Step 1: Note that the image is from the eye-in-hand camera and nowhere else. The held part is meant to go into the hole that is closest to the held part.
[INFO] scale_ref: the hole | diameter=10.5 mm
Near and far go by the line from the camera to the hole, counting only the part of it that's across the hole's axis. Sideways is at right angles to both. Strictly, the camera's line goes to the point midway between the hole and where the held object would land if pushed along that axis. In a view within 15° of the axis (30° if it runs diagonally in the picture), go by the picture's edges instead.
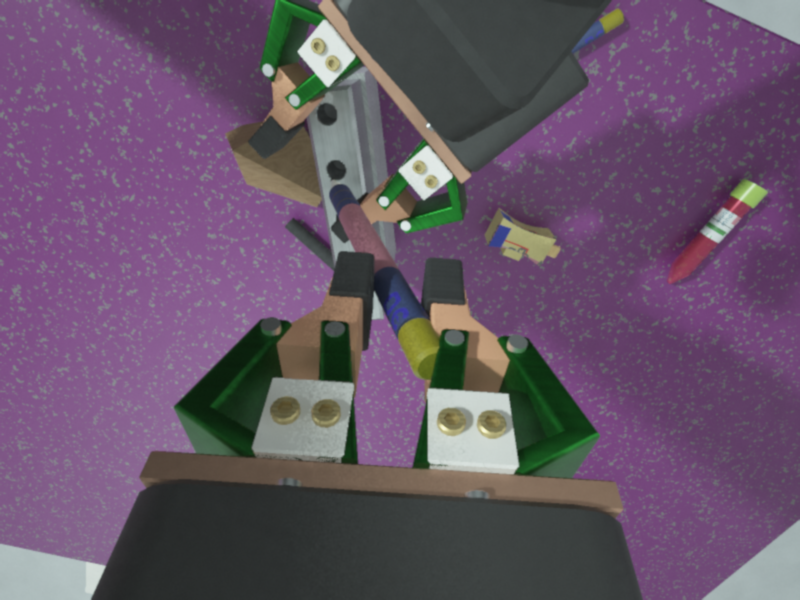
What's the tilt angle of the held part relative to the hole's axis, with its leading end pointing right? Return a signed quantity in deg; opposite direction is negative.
-17
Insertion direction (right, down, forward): [0.02, -0.49, 0.87]
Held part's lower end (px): (331, 179)
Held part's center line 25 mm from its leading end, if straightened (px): (322, 194)
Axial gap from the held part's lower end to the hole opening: 29.9 mm
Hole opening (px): (336, 170)
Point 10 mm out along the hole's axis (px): (333, 174)
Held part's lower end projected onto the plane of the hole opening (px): (340, 164)
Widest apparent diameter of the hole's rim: 20 px
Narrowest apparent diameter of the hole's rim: 19 px
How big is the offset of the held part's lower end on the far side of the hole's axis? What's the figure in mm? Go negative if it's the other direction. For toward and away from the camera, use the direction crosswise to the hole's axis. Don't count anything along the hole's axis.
-3.9
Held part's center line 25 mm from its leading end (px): (341, 197)
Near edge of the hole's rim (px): (341, 161)
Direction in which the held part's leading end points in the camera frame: [-0.30, -0.52, 0.80]
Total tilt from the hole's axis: 19 deg
